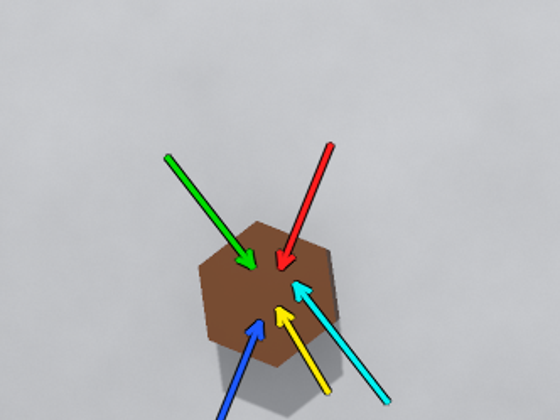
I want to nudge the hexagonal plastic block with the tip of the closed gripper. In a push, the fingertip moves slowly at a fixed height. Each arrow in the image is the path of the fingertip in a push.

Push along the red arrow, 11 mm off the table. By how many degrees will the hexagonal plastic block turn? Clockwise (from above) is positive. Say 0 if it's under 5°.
0
